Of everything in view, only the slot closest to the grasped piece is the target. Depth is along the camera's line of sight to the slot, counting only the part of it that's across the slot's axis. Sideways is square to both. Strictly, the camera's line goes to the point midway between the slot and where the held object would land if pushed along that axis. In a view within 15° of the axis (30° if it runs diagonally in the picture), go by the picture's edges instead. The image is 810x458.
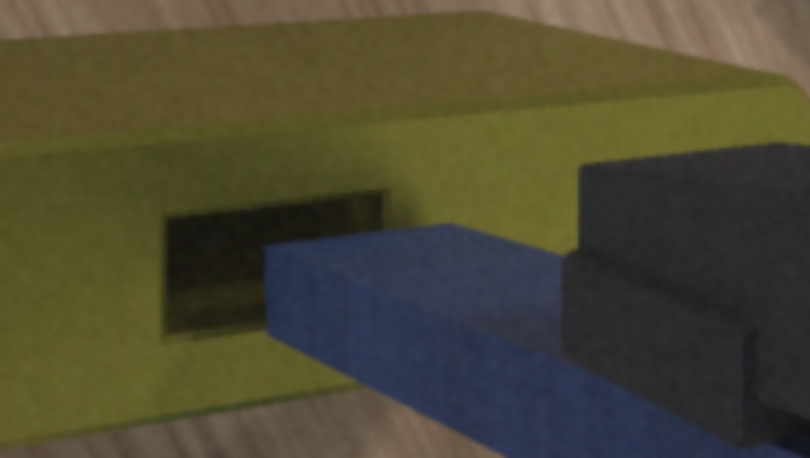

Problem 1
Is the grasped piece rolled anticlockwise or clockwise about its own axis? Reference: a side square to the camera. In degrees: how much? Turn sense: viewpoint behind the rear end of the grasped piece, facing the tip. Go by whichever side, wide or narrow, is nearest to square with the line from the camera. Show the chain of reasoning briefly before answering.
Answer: Across its tip, its midline runs from (358, 233) to (360, 320)
Square to the camera, that would run from (374, 235) to (344, 318)
So it's rolled about 25° anticlockwise
So: 25° anticlockwise
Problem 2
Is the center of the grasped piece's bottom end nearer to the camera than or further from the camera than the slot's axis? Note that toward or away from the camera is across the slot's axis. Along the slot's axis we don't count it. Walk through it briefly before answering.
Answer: Tip at (359, 276), slot at (280, 264)
Gap along the axis ≈ 2.9 mm
Pushed straight in, it lands at (346, 268)
Its miss has a component of 59.7 px further from the camera
Scale that way ≈ 9.89 px/mm
Offset = 59.7 / 9.89 = 6.0 mm
So: further
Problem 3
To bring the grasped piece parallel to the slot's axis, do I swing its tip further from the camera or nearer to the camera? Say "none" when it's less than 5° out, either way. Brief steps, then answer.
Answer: Tip at (359, 276)
30 mm back along its center line: (526, 340)
If it were straight, that would be at (527, 372)
The difference has a component of 15.4 px nearer to the camera
At about 11.29 px/mm, that's 15.4 / 11.29 = 1.4 mm
Its rear end leans asin(1.4 / 30) = 3° that way, so its tip points further from the camera
So: none
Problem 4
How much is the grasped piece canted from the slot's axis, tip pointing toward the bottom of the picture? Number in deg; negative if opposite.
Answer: 4
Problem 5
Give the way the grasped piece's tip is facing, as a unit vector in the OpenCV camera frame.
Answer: [-0.46, 0.08, 0.88]
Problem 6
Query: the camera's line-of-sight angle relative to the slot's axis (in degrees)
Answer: 26
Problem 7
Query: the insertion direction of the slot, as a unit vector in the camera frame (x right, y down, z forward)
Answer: [-0.47, 0.00, 0.88]
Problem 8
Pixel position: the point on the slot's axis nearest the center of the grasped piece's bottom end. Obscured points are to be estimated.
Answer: (292, 271)
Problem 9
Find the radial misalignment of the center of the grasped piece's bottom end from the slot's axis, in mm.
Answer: 6.6
